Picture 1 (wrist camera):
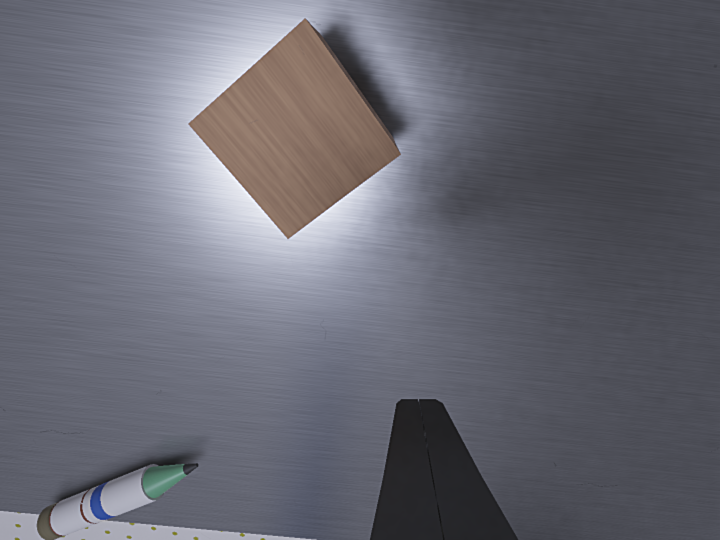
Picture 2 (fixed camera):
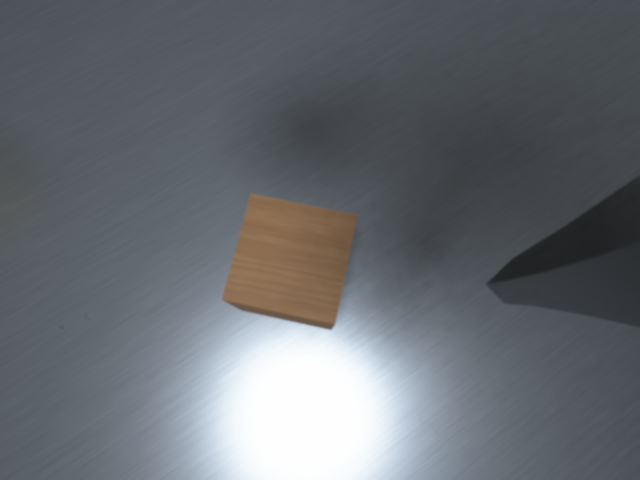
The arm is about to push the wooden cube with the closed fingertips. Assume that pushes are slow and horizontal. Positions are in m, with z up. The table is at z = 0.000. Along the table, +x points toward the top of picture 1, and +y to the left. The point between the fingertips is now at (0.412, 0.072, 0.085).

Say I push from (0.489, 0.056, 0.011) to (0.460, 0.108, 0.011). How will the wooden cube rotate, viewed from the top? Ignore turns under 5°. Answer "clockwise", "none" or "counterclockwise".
counterclockwise
